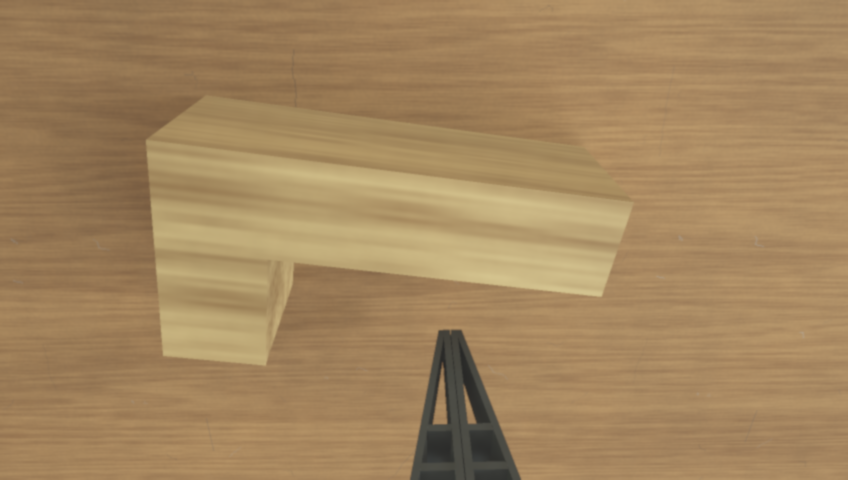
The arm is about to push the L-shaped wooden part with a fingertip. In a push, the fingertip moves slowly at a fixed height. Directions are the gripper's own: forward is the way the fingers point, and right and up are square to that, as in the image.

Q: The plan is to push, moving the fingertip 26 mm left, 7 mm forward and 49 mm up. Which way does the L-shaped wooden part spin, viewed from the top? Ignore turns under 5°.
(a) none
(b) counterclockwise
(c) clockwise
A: b

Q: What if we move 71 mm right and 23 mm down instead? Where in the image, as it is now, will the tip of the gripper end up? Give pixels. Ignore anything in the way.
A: (699, 397)

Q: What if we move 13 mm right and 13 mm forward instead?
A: (494, 305)

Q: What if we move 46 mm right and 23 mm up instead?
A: (650, 266)

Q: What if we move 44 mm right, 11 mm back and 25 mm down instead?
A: (616, 438)
